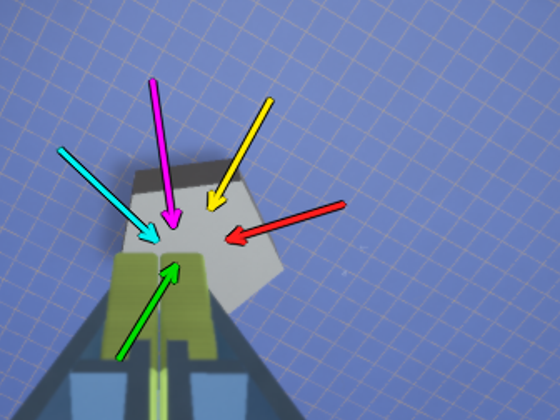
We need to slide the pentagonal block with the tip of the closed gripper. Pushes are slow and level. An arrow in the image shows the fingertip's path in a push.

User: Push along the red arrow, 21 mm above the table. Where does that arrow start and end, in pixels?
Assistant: From [342, 204] to [229, 239]

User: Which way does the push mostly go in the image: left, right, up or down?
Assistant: left

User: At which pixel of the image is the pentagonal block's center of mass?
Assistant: [194, 240]

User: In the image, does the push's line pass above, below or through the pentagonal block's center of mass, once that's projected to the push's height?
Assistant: Through it

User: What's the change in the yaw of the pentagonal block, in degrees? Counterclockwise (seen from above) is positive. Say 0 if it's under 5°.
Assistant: 0
